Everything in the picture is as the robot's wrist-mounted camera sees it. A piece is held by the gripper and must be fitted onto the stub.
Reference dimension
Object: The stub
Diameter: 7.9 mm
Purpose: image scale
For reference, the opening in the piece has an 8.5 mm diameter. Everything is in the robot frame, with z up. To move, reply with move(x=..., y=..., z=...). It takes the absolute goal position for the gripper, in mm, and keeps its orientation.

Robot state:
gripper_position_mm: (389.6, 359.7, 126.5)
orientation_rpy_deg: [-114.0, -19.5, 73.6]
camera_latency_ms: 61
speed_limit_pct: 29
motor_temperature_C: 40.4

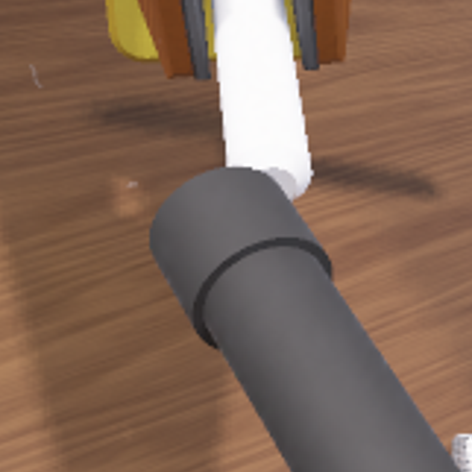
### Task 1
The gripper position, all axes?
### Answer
(389.6, 359.7, 126.5)
